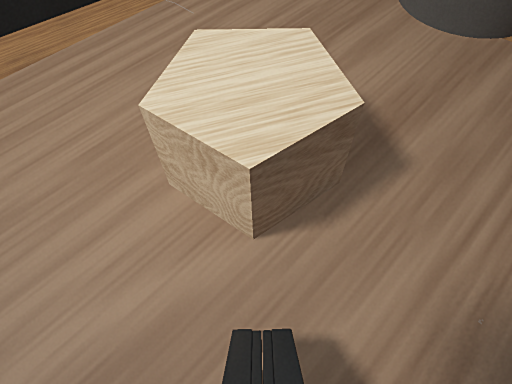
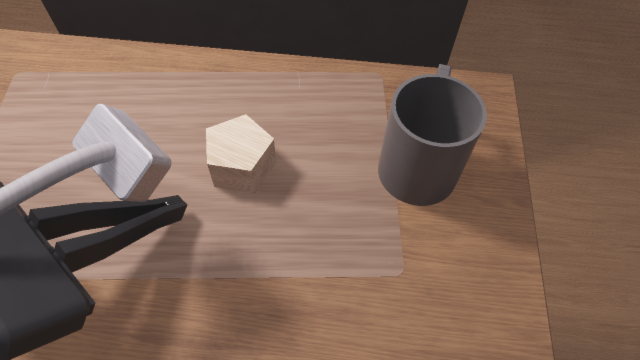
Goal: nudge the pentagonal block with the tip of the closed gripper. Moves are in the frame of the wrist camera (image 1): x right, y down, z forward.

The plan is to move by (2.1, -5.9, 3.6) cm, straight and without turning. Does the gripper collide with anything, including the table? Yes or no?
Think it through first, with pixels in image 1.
Path of the gripper's tip: (262, 359) to (317, 149)
Height above the table: 1.3 cm to 1.5 cm
After 4.3 cm, a finger hits the pentagonal block at (277, 189).
Answer: Yes

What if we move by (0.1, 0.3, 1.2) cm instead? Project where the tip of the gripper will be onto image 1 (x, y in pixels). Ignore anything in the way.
(266, 350)
